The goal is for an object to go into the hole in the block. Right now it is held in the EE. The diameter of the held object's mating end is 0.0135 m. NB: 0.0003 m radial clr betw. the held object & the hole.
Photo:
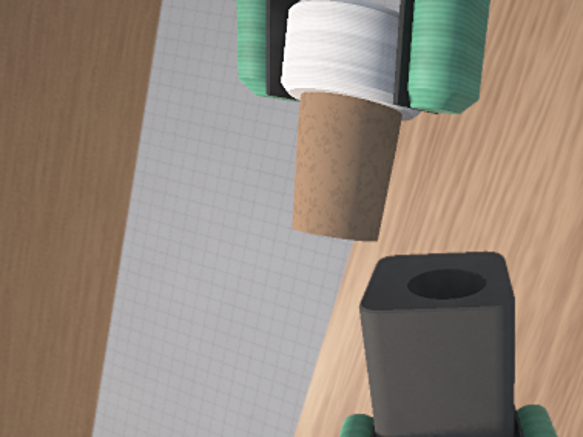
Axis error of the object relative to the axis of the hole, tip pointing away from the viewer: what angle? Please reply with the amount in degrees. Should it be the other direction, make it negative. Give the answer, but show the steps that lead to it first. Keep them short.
If it were straight, the object would be seen about 74° from end-on
It's seen about 86° from end-on
Its back end leans 86 - 74 = 12° away from the viewer, so its tip points toward the viewer
Answer: -12

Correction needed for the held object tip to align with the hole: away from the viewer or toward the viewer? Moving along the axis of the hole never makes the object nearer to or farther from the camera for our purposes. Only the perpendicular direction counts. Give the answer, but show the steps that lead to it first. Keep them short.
Tip at (335, 234), hole at (447, 283)
Gap along the axis ≈ 14.0 mm
Pushed straight in, it lands at (348, 322)
Its miss has a component of 30.1 px toward the viewer
Scale that way ≈ 2.46 px/mm
Offset = 30.1 / 2.46 = 12.2 mm
Answer: away
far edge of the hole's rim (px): (442, 269)
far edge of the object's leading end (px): (337, 231)
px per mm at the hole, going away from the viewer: 2.2
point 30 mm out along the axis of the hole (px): (437, 102)
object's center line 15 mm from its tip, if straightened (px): (319, 123)
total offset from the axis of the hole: 20.8 mm
